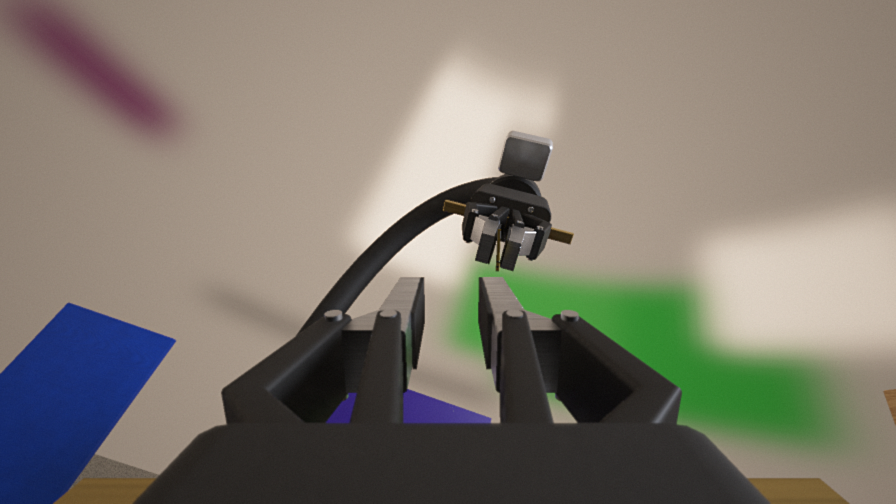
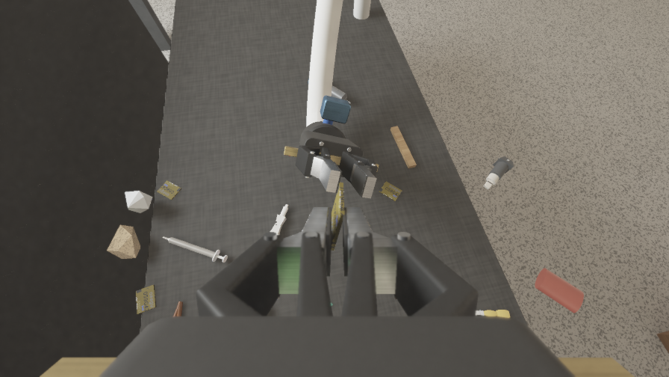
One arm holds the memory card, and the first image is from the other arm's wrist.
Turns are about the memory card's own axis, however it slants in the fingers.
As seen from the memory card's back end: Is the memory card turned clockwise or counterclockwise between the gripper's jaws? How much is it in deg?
clockwise, 13°

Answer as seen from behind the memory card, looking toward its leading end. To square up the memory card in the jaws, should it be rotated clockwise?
no
